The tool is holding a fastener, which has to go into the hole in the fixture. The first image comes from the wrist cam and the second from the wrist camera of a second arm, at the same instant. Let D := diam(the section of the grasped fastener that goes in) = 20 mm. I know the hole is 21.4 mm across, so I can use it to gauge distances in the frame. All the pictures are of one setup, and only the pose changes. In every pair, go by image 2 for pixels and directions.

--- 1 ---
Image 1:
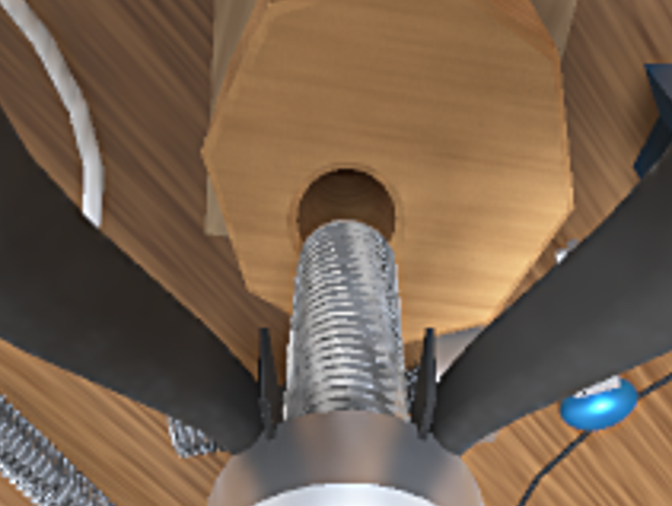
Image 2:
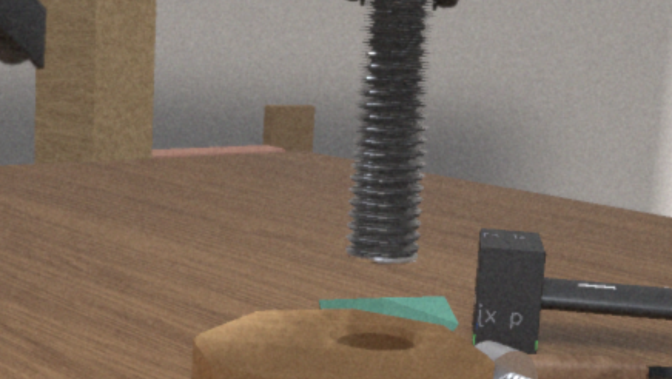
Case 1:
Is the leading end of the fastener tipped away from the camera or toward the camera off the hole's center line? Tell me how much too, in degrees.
0 degrees

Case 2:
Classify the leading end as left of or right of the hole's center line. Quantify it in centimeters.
0.00 cm

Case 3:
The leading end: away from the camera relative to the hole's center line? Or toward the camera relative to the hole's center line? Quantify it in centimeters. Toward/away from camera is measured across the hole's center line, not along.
0.00 cm
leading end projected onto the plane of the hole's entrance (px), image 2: (376, 336)

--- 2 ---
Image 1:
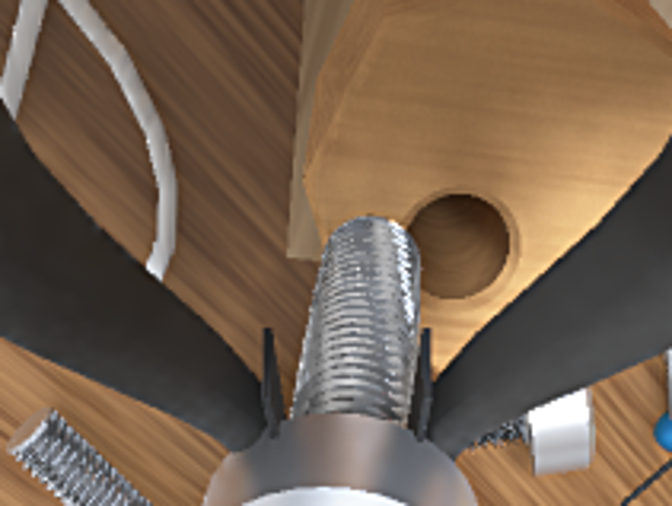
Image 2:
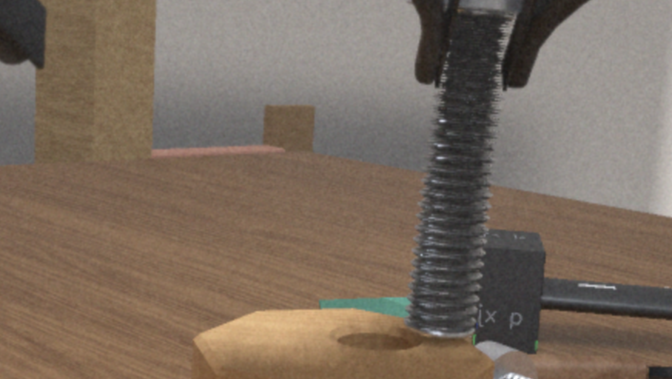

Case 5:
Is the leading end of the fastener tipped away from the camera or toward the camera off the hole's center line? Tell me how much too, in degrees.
toward, 1 degree

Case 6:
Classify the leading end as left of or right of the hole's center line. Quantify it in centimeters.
right, 1.67 cm

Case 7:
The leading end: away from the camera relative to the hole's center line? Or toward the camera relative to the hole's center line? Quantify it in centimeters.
away, 0.32 cm
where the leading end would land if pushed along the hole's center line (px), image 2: (438, 338)

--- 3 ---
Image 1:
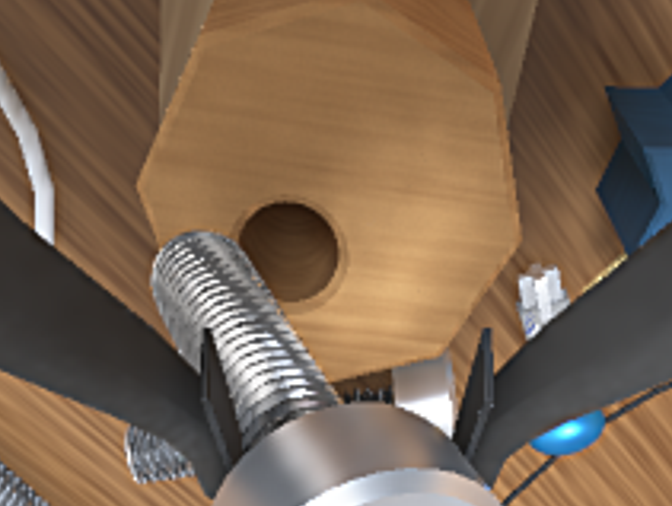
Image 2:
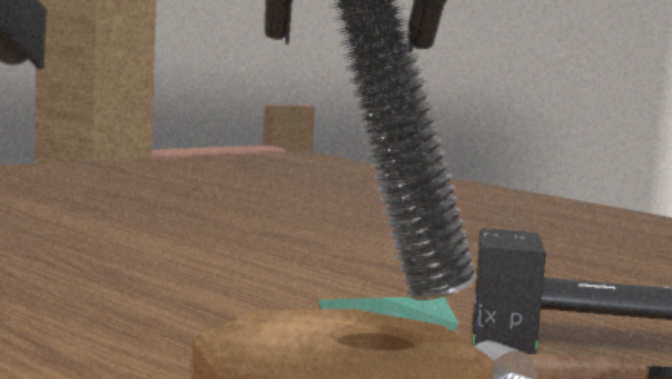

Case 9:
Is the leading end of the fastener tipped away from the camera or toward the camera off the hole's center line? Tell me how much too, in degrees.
away, 3 degrees

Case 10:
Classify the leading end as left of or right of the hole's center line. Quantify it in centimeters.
right, 1.67 cm
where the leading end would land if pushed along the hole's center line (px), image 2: (438, 341)
